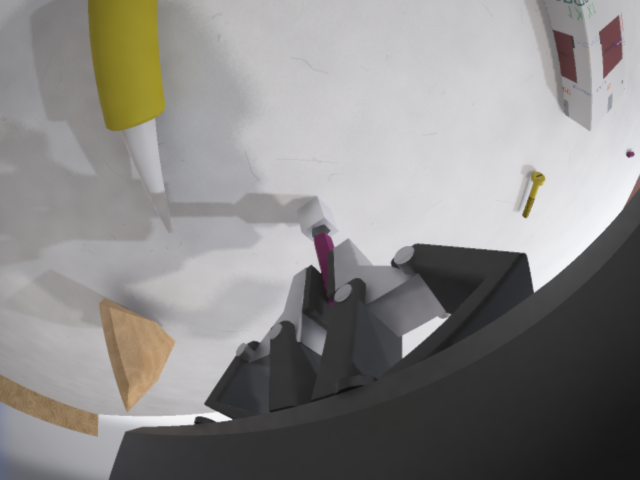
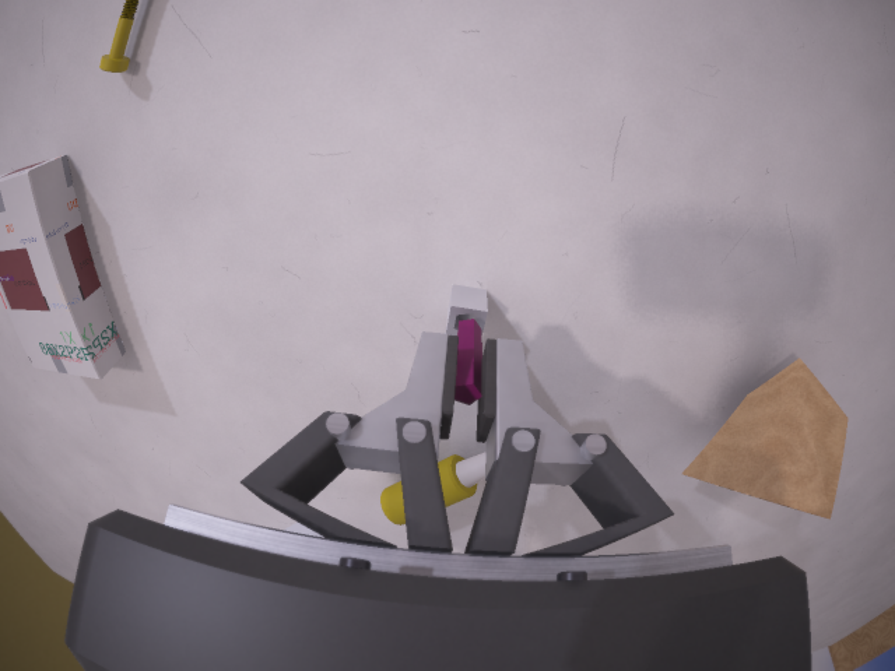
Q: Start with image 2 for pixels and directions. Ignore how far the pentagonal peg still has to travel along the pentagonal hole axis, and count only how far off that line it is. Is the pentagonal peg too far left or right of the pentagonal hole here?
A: right
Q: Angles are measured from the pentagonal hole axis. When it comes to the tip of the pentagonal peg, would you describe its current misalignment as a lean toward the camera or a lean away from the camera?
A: Toward
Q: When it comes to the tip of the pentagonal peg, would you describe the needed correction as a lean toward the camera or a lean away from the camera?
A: Away
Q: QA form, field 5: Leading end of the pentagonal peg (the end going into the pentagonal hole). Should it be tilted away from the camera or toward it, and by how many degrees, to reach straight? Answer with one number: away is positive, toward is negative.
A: 2°
